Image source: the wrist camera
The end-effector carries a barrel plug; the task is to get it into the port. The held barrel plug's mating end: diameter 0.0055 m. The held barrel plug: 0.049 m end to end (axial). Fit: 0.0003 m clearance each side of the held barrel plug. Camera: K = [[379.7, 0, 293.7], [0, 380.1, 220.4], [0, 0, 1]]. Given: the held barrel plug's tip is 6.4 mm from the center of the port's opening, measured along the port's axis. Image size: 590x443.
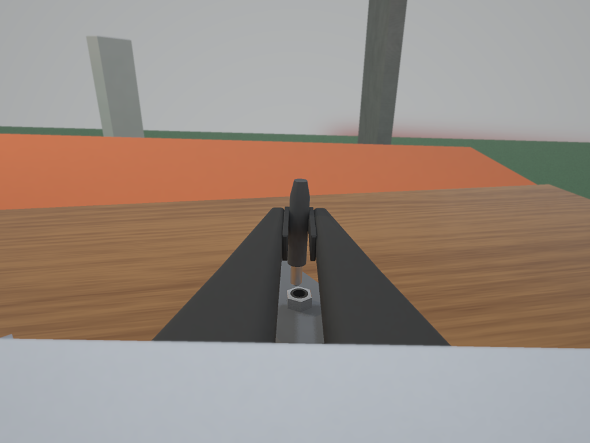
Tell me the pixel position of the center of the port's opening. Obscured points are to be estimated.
[299, 293]

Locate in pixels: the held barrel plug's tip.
[295, 283]

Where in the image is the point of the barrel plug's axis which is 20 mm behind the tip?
[297, 244]

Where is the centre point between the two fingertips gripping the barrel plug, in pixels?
[298, 217]

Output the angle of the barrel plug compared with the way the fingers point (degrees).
91

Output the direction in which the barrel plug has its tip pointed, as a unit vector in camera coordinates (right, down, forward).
[-0.04, 0.93, 0.38]

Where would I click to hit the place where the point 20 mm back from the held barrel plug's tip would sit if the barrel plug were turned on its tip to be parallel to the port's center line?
[296, 244]

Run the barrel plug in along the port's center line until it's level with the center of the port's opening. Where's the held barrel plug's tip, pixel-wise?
[295, 295]

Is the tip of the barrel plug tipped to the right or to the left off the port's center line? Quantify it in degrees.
1 degree left

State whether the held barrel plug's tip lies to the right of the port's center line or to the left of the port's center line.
left
